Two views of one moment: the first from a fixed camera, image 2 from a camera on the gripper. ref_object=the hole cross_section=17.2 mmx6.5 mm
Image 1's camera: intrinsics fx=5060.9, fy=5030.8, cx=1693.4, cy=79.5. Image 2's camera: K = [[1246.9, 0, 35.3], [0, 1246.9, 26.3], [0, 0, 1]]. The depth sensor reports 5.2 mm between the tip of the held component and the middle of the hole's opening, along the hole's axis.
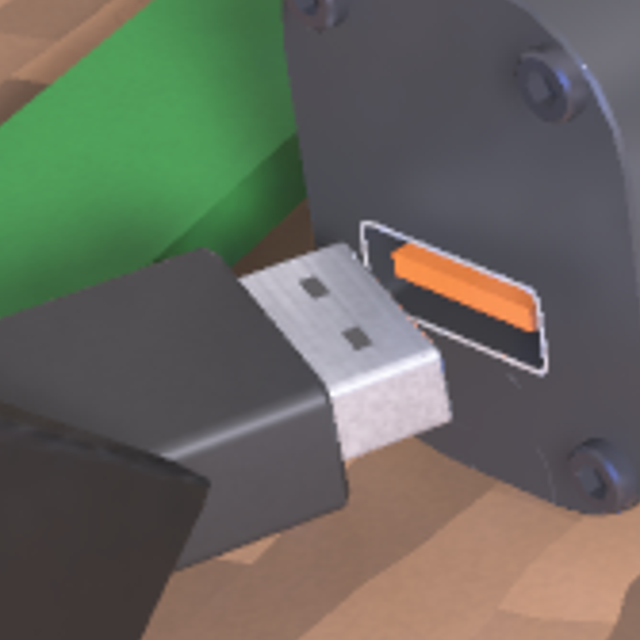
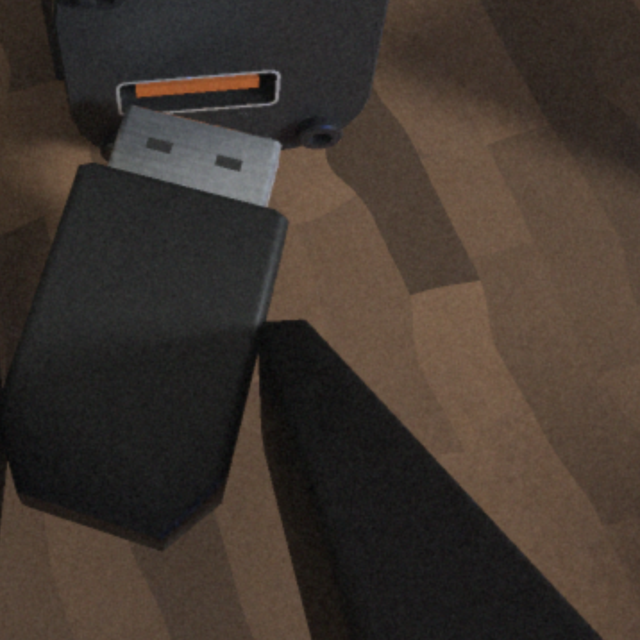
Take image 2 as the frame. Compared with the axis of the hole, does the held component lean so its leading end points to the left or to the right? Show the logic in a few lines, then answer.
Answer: Leading end at (202, 134)
30 mm back along its center line: (125, 401)
If it were straight, that would be at (234, 408)
The difference has a component of 108.2 px to the left
At about 10.45 px/mm, that's 108.2 / 10.45 = 10.4 mm
Its rear end leans asin(10.4 / 30) = 20° that way, so its leading end points to the right
Answer: Right

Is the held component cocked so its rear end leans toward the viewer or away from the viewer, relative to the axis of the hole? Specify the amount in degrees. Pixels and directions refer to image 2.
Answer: 2 degrees away
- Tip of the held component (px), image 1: (397, 329)
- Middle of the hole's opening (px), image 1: (453, 296)
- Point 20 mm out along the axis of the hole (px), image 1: (231, 425)
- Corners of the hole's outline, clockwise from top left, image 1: (362, 221), (535, 293), (545, 373), (374, 299)
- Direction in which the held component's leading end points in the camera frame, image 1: [0.82, -0.32, 0.48]
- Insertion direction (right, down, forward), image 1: [0.57, -0.40, 0.72]
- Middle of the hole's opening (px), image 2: (197, 93)
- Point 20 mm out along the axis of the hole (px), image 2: (217, 260)
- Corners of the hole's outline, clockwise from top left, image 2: (118, 84), (277, 71), (274, 102), (122, 115)
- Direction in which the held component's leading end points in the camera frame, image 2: [0.31, -0.82, 0.47]
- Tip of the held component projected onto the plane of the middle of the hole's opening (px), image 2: (198, 94)
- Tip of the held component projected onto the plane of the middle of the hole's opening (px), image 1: (453, 297)

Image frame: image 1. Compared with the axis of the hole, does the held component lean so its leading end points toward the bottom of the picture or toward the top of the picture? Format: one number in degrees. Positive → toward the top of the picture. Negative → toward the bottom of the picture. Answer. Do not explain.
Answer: -10

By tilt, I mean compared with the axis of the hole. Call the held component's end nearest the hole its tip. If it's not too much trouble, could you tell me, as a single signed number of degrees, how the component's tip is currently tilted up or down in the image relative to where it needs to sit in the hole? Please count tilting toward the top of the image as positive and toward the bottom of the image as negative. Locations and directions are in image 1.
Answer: -10°
